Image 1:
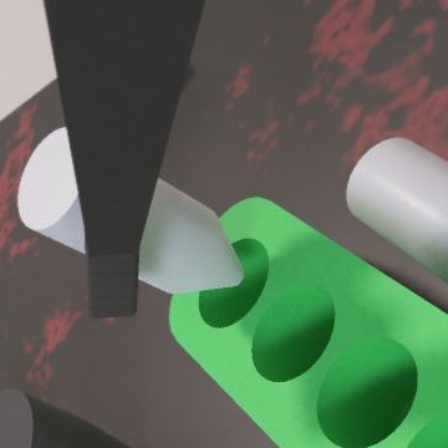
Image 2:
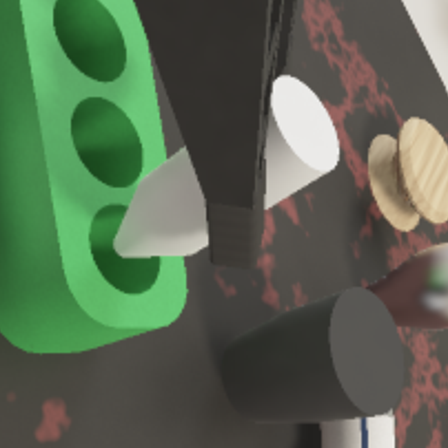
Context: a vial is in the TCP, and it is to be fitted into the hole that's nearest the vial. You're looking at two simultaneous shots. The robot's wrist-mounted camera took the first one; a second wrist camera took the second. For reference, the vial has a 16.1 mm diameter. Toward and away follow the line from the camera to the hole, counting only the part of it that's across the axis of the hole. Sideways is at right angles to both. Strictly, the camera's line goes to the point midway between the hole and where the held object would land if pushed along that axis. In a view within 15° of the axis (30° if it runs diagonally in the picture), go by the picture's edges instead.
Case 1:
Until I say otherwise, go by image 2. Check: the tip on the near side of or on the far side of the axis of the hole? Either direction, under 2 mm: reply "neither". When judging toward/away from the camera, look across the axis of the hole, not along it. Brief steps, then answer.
Image 2: tip at (121, 247), hole at (126, 249)
Image 1: tip at (235, 276), hole at (232, 283)
Let g be the gap along the axis, d the offset away from image 2's camera, and s the offset downward in image 2
s ≈ -0.6 mm
In image 2 it looks -0.6 mm out along the axis: 0.71 g + 0.71 d = -0.6
In image 1 it looks -1.4 mm across the axis (down is positive): 0.97 d + 0.23 s = -1.4
Solving: g = 0.5 mm, d = -1.3 mm
Final answer: neither

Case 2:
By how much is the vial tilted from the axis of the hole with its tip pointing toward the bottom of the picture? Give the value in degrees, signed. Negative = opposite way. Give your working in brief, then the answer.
Tip at (121, 247)
30 mm back along its center line: (231, 173)
If it were straight, that would be at (237, 198)
The difference has a component of 25.2 px toward the top of the picture
At about 6.1 px/mm, that's 25.2 / 6.1 = 4.1 mm
Its back end leans asin(4.1 / 30) = 8° that way, so its tip points toward the bottom of the picture
Final answer: 8
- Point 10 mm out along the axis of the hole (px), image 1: (194, 262)
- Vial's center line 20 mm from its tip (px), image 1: (165, 239)
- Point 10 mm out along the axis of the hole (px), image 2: (161, 234)
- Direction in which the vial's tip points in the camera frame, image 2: [-0.70, 0.28, 0.66]
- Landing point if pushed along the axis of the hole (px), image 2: (120, 248)
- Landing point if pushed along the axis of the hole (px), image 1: (237, 276)
